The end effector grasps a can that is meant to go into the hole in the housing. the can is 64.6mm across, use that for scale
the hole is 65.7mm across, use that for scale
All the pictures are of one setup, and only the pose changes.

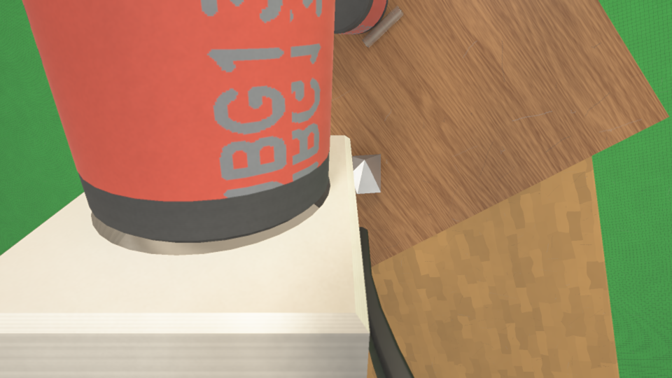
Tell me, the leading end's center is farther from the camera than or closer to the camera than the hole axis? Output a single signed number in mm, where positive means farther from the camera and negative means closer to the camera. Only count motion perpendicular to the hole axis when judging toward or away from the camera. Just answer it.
0.0
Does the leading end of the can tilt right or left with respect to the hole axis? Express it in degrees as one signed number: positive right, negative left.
-2.2

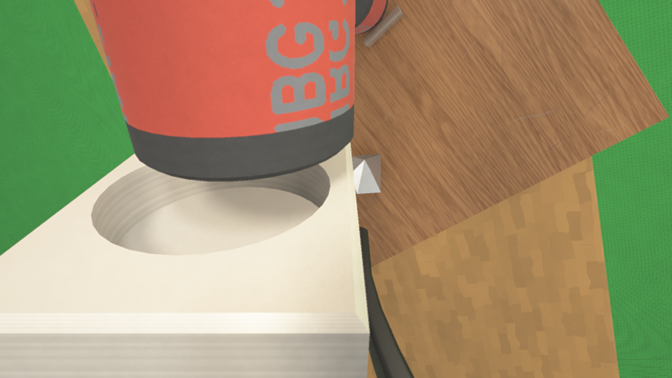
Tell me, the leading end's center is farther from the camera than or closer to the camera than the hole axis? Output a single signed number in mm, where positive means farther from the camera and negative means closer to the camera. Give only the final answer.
+9.2
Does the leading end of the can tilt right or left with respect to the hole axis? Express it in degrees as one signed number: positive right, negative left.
+0.8

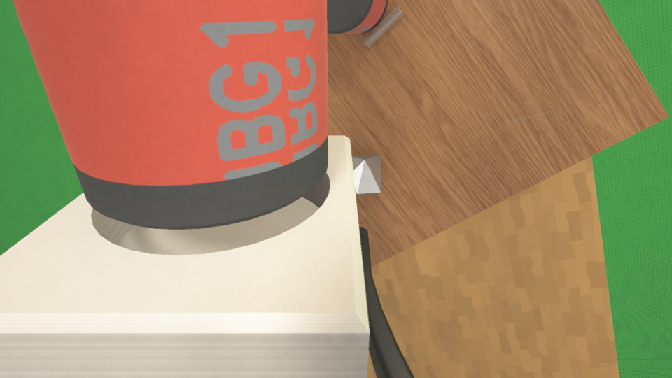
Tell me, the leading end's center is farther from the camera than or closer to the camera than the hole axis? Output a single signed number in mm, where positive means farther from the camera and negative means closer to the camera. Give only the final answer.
0.0
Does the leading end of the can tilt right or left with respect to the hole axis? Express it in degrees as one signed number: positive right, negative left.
0.0
